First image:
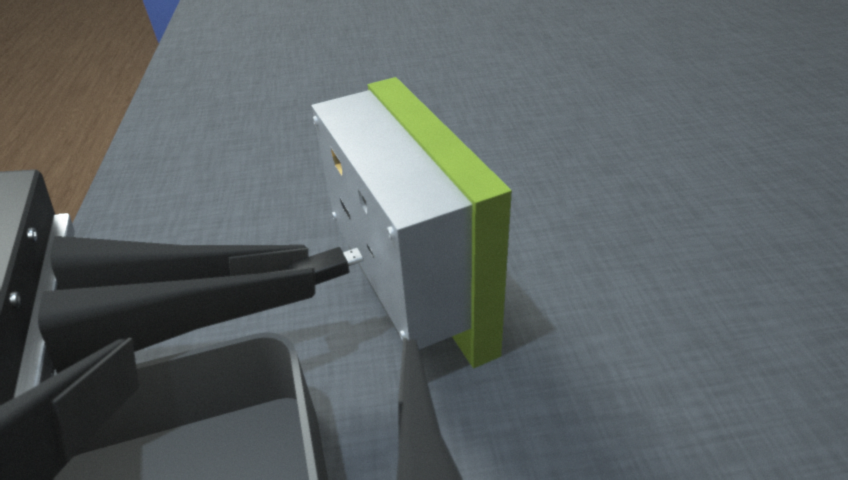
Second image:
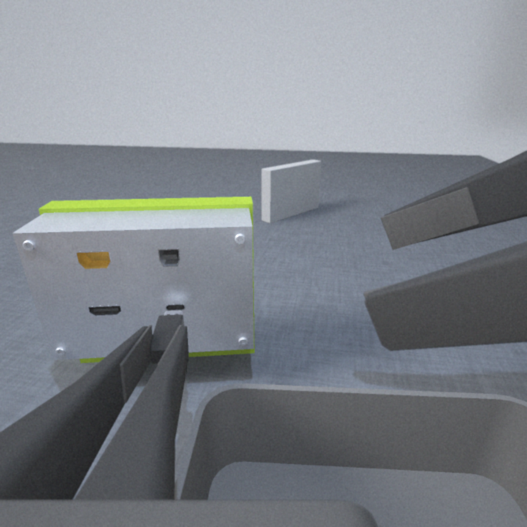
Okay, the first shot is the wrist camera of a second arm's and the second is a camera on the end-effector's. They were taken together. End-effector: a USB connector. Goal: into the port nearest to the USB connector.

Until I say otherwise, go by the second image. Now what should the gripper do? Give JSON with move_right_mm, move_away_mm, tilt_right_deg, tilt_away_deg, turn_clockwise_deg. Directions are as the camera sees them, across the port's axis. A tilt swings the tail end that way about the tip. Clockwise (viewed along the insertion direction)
{"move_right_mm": 0.2, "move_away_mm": -0.1, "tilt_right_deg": 0, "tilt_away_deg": 0, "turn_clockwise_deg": 0}

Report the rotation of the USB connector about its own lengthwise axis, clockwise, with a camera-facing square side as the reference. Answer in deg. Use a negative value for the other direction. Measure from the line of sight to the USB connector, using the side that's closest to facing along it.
-17
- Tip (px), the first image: (360, 254)
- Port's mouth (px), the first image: (370, 251)
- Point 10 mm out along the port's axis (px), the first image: (348, 258)
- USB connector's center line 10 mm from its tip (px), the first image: (338, 261)
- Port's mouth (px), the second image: (175, 307)
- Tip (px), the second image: (173, 312)
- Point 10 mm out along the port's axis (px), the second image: (172, 319)
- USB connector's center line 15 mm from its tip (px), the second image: (169, 331)
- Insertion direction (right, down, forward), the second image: [-0.09, -0.42, 0.90]
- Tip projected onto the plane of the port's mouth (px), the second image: (175, 307)
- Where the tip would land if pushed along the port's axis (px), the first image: (370, 250)
